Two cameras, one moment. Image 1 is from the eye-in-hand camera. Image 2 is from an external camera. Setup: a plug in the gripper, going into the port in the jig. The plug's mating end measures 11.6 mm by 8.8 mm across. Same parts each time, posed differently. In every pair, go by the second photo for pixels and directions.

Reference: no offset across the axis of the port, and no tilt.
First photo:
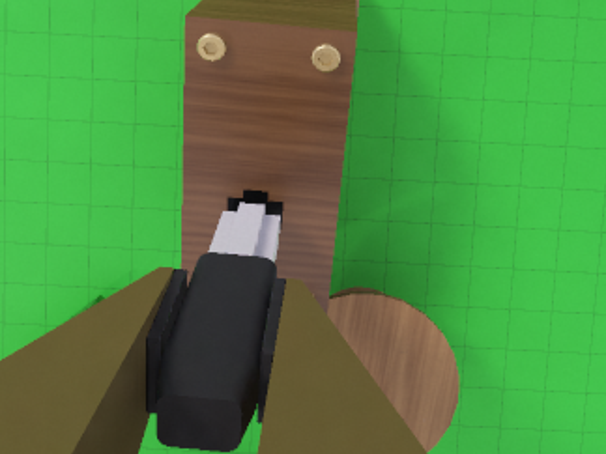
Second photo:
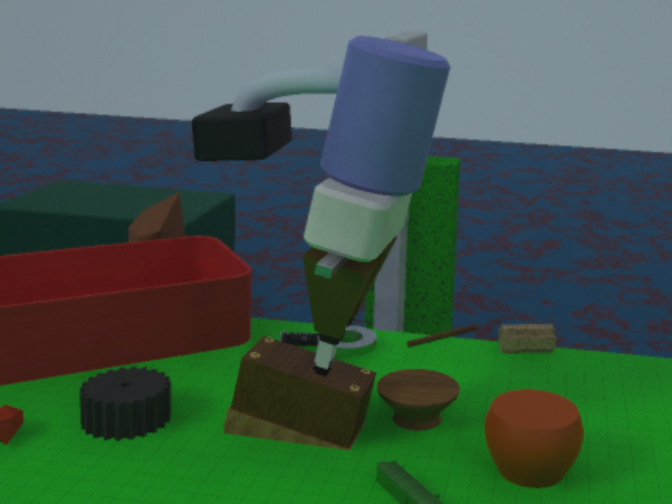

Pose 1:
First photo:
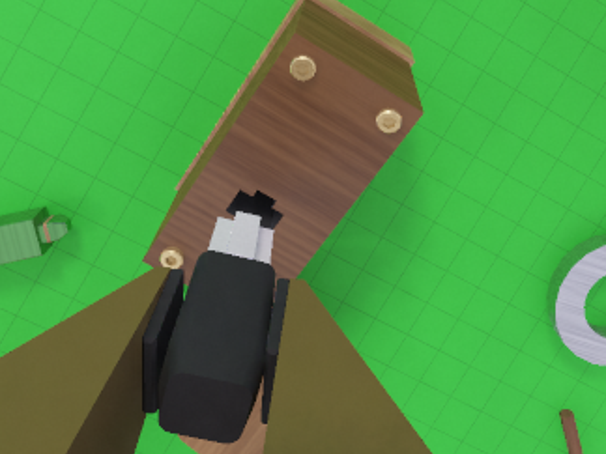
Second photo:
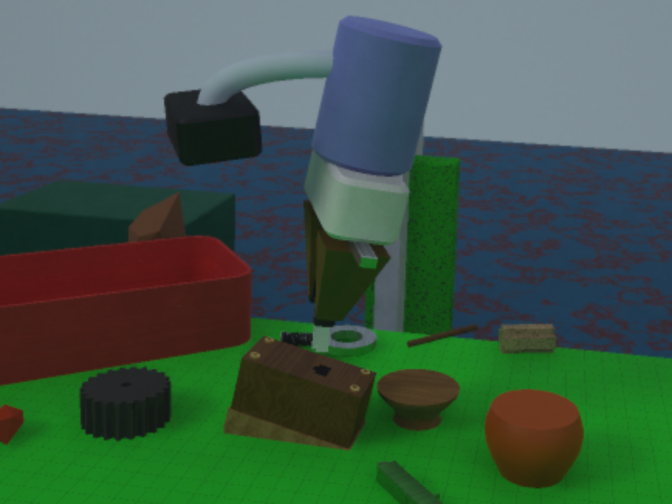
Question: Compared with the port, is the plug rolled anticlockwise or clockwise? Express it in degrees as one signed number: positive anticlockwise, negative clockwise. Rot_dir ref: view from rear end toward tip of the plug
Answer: 17

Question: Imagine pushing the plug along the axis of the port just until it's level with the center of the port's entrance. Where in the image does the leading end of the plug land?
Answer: (316, 370)

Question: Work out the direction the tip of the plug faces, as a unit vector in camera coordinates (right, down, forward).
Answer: [-0.10, 0.98, 0.18]

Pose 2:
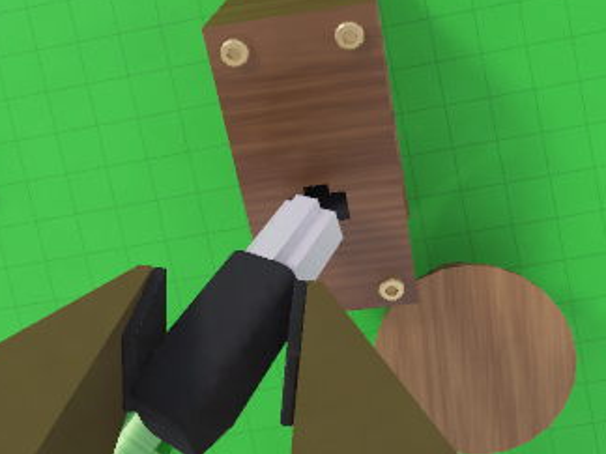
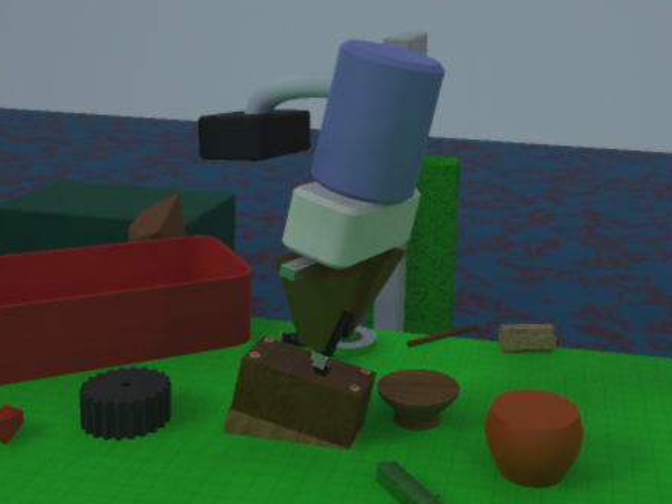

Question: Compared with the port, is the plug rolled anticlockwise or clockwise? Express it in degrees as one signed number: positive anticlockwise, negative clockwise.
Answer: 2

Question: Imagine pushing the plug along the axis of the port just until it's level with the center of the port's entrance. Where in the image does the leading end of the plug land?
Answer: (318, 369)

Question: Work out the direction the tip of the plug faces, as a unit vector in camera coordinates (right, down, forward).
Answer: [-0.25, 0.70, 0.67]
